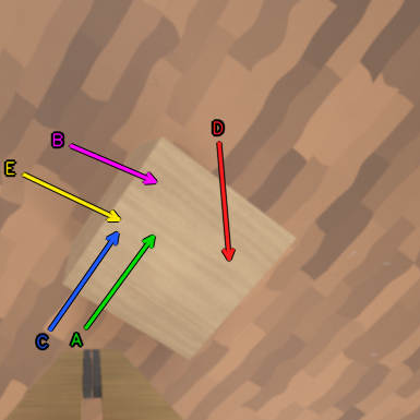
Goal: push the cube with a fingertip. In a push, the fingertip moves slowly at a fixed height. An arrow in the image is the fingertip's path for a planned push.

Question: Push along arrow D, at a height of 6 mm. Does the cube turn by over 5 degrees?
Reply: Yes
